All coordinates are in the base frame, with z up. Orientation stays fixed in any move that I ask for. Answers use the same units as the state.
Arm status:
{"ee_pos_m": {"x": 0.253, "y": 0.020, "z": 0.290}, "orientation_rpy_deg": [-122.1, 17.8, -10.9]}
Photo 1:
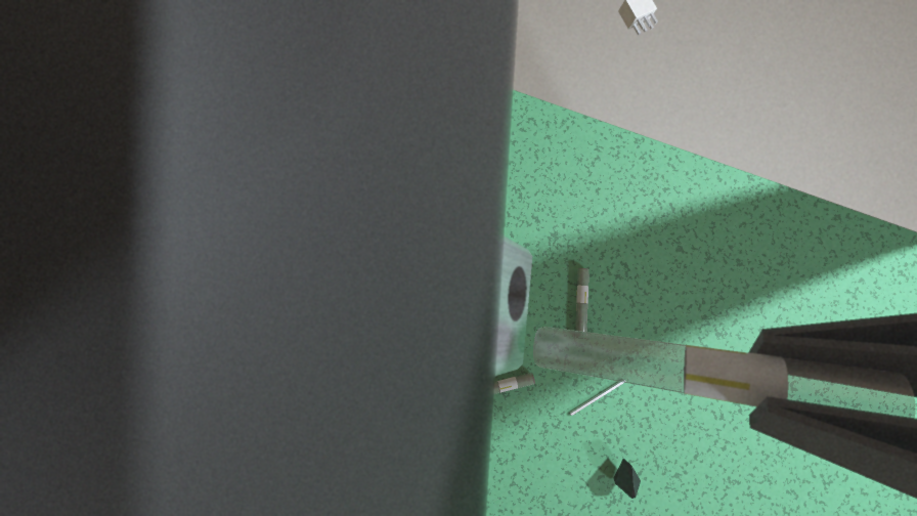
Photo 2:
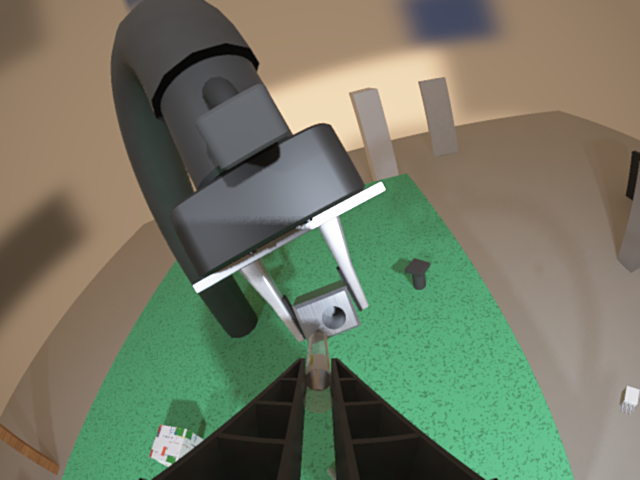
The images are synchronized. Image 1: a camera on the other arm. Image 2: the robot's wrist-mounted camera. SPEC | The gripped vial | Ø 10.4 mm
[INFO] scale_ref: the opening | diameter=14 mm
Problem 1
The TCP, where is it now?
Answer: {"x": 0.253, "y": 0.020, "z": 0.290}

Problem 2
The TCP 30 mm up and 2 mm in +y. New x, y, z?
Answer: {"x": 0.253, "y": 0.022, "z": 0.320}
